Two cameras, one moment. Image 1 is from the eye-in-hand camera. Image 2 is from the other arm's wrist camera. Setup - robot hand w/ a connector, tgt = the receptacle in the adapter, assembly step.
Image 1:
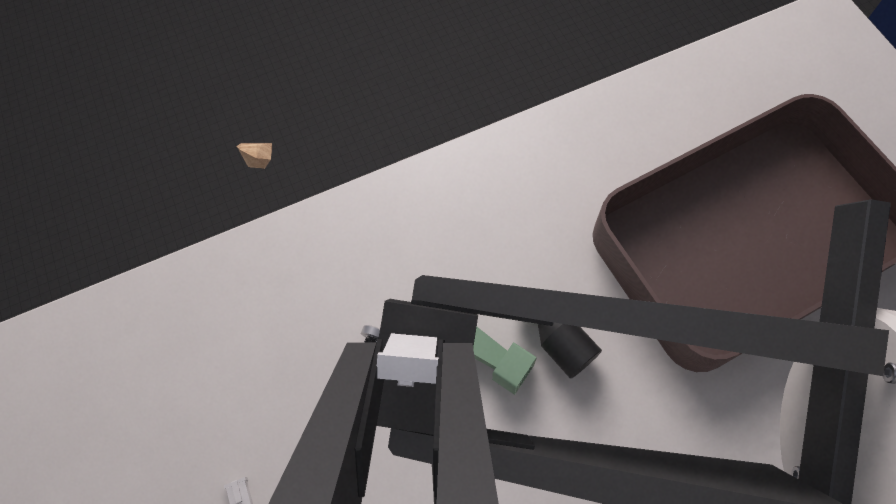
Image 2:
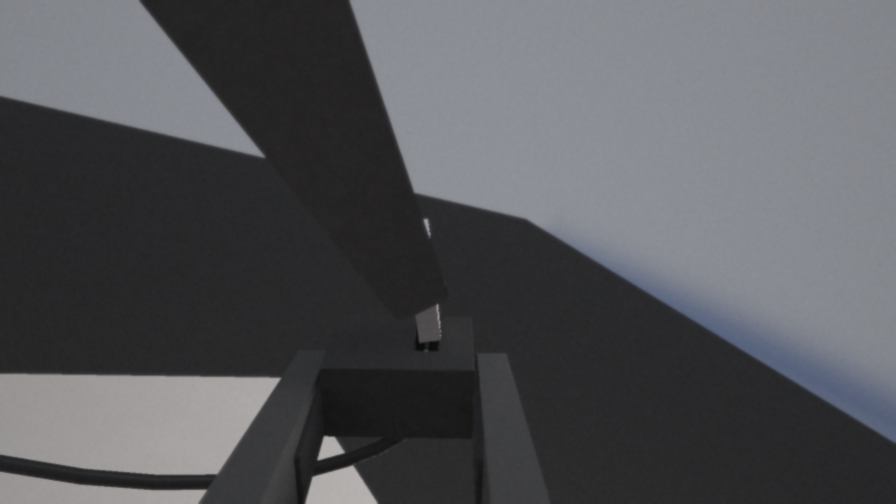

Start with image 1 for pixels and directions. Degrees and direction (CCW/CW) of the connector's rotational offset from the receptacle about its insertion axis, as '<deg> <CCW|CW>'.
4 CCW
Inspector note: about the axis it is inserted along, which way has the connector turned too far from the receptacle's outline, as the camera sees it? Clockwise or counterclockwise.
counterclockwise
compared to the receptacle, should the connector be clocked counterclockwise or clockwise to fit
clockwise
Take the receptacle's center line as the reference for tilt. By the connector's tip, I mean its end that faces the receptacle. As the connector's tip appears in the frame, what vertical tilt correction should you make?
Tip tilted down
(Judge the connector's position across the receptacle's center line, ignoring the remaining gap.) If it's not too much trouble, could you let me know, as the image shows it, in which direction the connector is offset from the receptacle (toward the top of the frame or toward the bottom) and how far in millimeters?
Toward the top of the frame, 0.8 mm
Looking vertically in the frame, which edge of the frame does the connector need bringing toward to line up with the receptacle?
The bottom edge
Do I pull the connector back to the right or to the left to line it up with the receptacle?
right
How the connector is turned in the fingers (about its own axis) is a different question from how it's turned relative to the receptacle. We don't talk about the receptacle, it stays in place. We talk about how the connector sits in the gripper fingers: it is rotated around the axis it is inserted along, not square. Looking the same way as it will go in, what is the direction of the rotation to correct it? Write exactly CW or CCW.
CCW
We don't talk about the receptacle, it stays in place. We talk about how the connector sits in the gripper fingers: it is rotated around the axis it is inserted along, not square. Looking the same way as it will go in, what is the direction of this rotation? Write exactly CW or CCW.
CW
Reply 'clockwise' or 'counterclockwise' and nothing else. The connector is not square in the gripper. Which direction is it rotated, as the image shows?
clockwise
